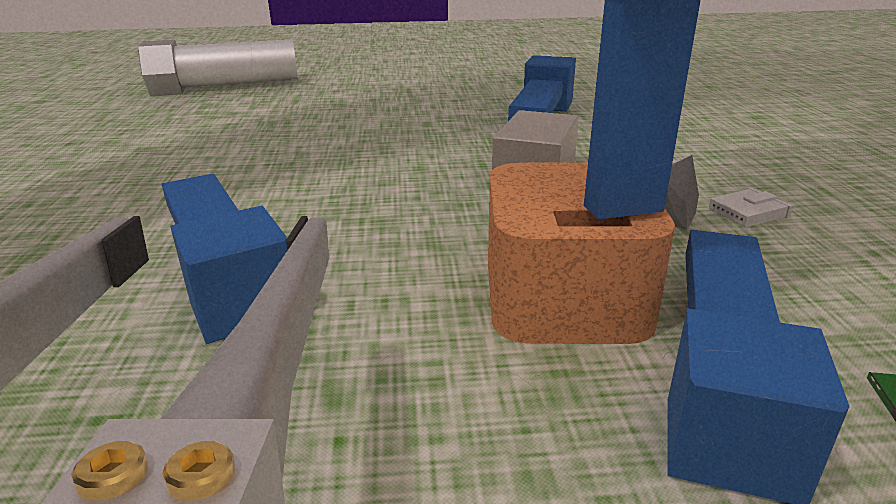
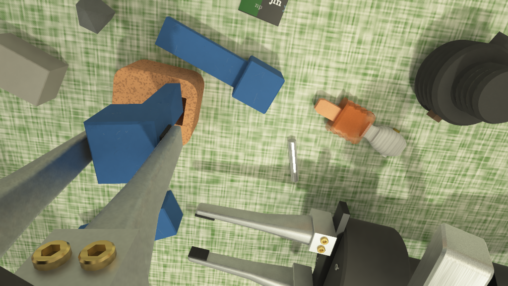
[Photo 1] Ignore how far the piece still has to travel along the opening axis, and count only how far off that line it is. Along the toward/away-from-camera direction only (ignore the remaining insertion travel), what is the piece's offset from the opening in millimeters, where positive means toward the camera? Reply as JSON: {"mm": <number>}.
{"mm": -5.0}

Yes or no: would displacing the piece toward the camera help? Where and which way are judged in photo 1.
Yes

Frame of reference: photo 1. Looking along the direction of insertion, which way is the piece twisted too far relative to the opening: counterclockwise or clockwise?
counterclockwise

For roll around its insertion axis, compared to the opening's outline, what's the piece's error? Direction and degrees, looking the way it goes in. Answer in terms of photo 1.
Counterclockwise 14°

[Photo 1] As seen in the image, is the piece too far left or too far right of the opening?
Too far right
